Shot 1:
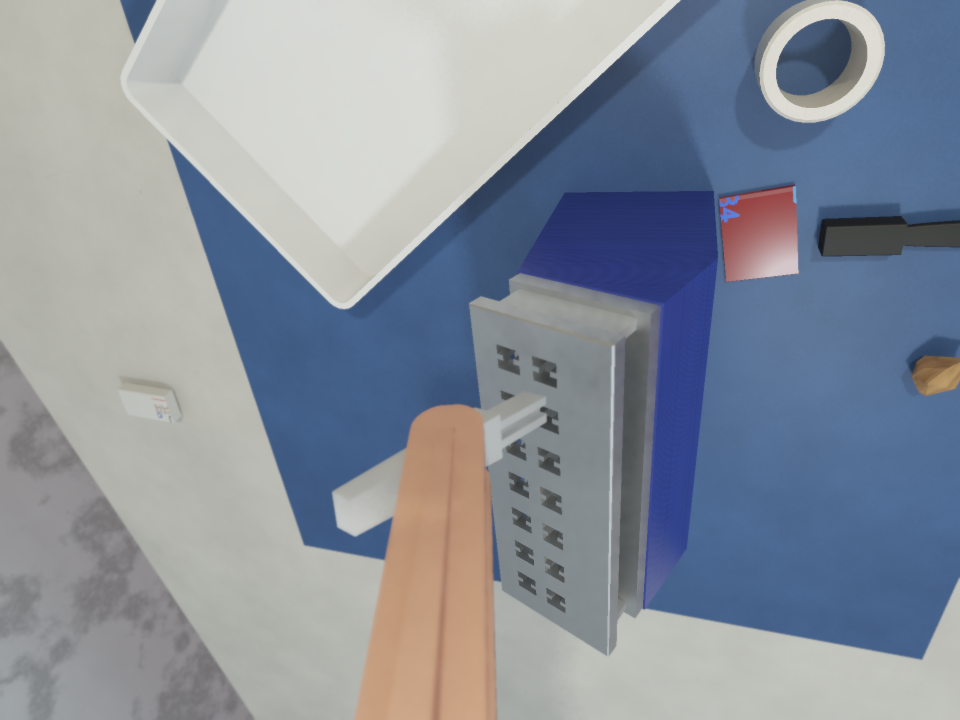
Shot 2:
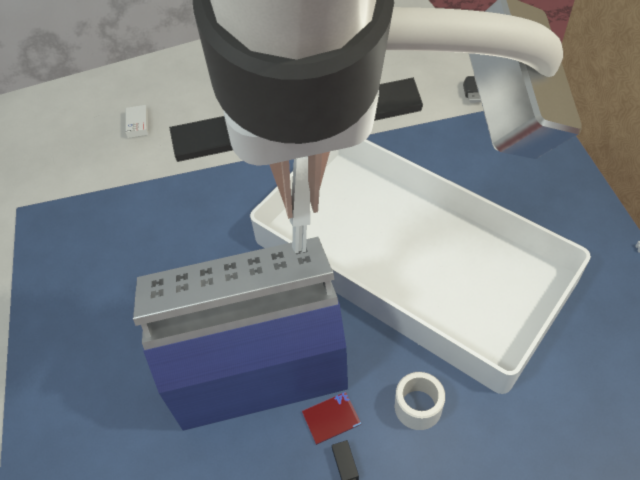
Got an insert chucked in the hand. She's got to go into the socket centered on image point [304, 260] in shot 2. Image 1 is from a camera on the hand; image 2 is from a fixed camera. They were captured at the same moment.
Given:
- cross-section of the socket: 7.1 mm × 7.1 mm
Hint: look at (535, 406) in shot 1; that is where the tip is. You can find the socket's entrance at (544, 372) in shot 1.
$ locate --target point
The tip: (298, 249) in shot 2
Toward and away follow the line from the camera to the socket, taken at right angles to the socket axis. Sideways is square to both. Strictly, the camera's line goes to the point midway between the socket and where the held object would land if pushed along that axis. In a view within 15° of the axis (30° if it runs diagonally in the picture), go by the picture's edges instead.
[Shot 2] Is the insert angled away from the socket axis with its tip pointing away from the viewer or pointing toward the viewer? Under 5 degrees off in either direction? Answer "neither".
neither
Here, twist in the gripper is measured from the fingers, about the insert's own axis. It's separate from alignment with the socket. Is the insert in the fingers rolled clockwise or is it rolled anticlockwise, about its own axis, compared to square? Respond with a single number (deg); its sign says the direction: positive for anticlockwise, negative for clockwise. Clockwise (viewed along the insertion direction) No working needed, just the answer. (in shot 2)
+7
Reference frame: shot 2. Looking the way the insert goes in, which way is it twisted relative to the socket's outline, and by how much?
Counterclockwise, 7°
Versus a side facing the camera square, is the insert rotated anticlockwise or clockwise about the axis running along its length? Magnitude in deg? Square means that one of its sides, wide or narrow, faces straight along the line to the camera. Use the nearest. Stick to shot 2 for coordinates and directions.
Hard to tell from this view: probably between 6 degrees anticlockwise and 47 degrees anticlockwise. A closer look or another angle would help.
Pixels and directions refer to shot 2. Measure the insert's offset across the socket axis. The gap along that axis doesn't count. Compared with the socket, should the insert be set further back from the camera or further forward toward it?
Further back
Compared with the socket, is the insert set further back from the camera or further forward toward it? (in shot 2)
Further forward
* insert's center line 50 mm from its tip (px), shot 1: (368, 500)
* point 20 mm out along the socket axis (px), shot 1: (493, 412)
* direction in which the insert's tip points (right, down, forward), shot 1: [0.65, -0.28, 0.71]
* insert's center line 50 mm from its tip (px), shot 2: (301, 167)
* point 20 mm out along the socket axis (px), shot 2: (298, 230)
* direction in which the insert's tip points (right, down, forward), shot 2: [-0.04, 0.88, 0.48]
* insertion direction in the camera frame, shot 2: [0.14, 0.85, 0.51]
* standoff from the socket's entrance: 10.2 mm
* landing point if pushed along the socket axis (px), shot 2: (301, 265)
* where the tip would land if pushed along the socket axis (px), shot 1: (560, 385)
